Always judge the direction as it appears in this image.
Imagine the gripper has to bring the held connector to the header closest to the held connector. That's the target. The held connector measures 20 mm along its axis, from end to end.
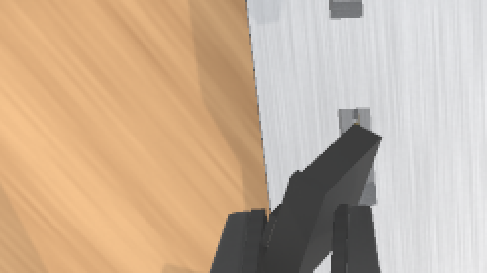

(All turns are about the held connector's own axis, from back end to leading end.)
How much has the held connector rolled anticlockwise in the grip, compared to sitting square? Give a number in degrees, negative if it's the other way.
-22
